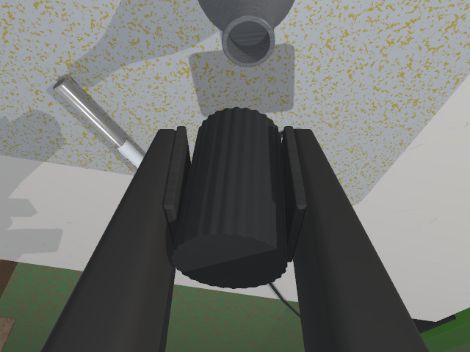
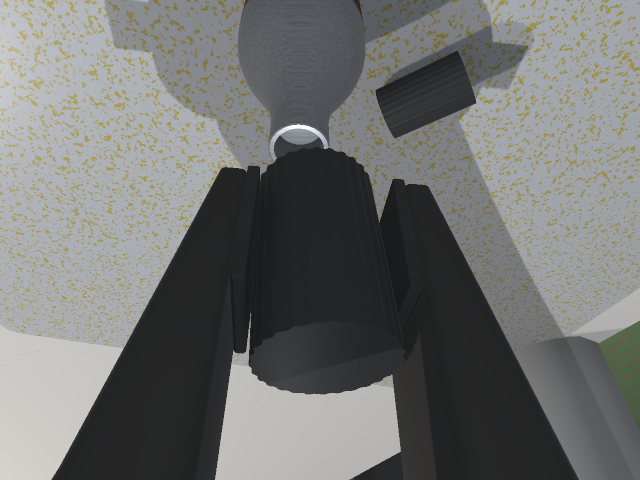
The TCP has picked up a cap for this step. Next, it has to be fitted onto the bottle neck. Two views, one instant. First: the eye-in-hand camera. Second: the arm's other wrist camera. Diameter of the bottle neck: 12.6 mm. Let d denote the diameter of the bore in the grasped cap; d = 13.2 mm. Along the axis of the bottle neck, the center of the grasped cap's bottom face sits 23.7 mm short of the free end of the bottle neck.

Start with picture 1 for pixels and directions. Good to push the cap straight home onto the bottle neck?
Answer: Not yet. Tilt the cap's back end 3° right, pivoting on its leading end. Shift the cap 2.3 mm right and 9.7 mm toward the camera. Then push it straight on.
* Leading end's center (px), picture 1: (239, 141)
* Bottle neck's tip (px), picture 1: (248, 43)
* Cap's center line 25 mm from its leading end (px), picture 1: (230, 246)
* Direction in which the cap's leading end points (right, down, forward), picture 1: [0.06, -0.74, 0.67]
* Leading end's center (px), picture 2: (314, 193)
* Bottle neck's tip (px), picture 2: (299, 149)
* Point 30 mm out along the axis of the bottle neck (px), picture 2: (295, 263)
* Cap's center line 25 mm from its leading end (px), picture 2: (325, 337)
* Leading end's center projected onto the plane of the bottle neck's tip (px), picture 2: (313, 109)
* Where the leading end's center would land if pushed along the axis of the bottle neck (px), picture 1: (239, 79)

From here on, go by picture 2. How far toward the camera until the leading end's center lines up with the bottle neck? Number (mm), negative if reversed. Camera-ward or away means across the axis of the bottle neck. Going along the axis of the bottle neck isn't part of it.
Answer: -9.5

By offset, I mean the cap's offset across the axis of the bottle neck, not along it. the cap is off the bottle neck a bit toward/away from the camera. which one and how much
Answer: toward, 9.5 mm
